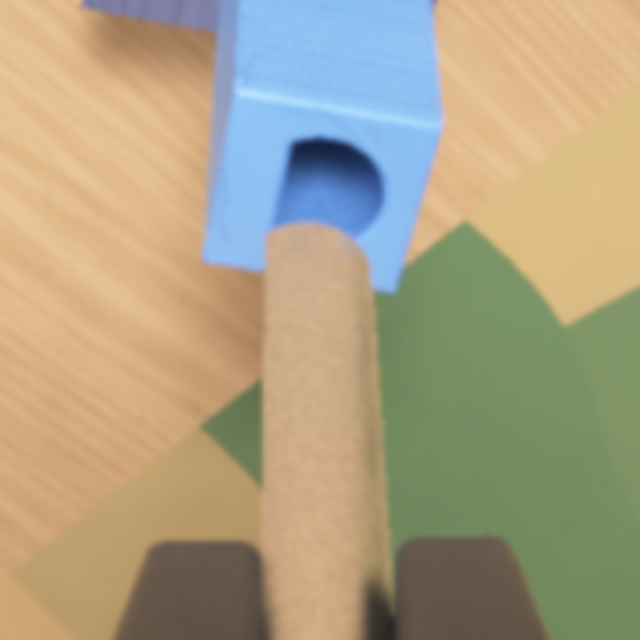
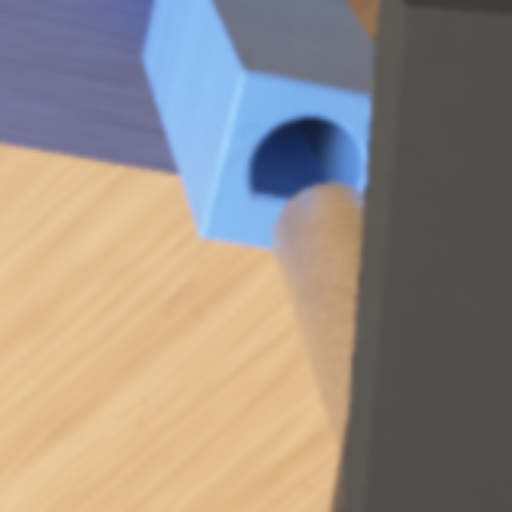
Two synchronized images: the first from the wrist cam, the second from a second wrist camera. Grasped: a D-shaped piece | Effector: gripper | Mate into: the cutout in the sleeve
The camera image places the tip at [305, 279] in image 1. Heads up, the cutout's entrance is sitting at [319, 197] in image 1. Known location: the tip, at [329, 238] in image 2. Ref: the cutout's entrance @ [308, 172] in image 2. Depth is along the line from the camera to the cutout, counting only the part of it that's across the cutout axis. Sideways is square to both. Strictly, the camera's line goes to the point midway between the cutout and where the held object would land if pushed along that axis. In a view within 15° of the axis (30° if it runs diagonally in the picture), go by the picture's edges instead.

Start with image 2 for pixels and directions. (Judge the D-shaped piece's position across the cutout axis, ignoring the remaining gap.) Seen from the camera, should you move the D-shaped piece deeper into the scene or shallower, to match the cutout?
Shallower

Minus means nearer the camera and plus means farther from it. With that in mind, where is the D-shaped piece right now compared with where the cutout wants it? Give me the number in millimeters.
+1.1 mm

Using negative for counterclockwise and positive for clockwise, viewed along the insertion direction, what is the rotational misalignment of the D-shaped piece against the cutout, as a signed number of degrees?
-12°

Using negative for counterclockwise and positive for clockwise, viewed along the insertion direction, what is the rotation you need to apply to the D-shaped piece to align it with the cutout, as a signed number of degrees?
+12°

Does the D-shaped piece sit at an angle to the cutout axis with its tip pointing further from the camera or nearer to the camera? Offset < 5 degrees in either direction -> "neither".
neither

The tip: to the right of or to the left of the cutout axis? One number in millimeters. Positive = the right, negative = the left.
-0.9
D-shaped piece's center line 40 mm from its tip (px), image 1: [310, 569]
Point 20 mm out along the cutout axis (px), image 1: [320, 320]
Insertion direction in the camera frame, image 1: [-0.01, -0.71, 0.70]
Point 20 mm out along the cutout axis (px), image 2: [345, 250]
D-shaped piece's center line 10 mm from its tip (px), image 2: [346, 279]
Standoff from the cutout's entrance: 14.2 mm
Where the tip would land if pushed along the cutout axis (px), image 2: [304, 184]
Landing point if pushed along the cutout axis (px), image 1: [305, 194]
